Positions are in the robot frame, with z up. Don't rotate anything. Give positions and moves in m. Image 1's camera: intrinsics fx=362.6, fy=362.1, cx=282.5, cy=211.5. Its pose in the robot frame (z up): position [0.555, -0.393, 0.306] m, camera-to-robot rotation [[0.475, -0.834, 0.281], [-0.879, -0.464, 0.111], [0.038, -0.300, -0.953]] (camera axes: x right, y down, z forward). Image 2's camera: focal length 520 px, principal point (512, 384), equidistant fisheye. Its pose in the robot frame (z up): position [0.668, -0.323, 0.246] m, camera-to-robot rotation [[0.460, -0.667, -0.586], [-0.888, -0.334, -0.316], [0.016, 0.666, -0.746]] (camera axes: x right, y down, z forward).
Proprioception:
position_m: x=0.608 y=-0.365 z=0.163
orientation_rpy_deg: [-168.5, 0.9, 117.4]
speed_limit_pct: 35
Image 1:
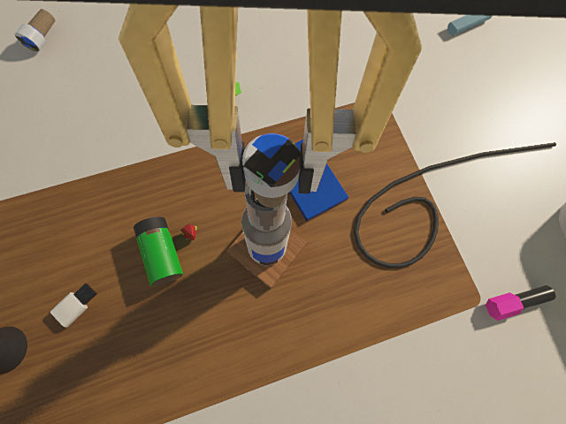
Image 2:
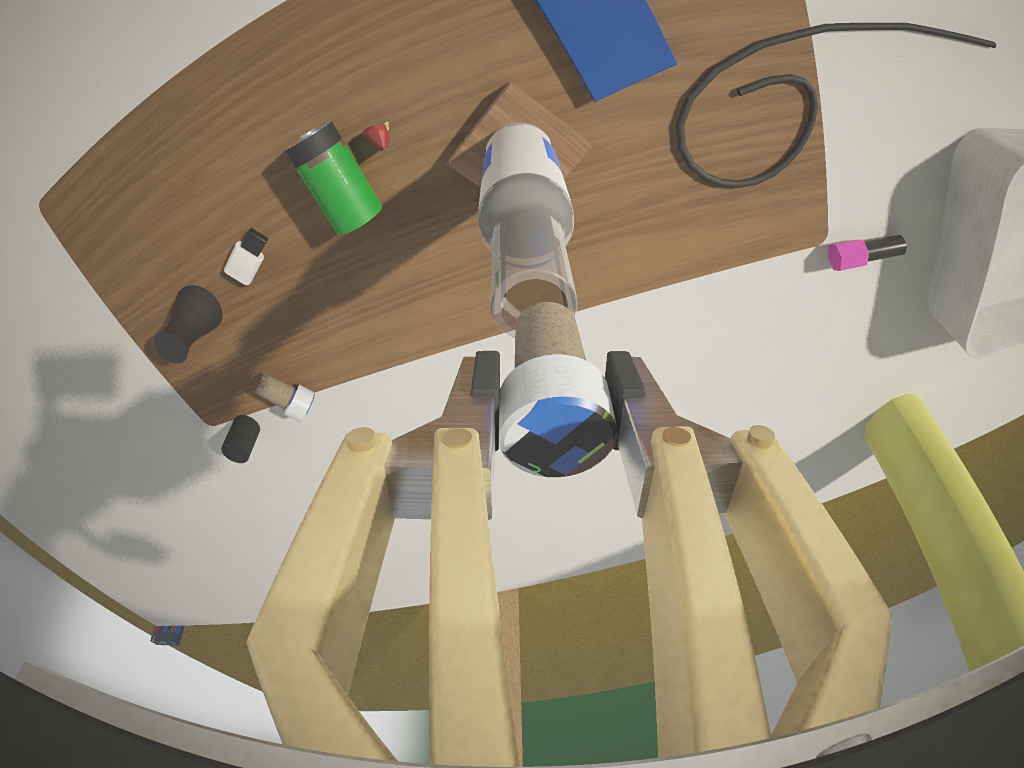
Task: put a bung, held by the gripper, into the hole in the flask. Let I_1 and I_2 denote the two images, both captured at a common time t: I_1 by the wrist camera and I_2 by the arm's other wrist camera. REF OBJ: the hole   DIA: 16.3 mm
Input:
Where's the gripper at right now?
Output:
x=0.608 y=-0.365 z=0.163

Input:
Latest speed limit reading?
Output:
35%
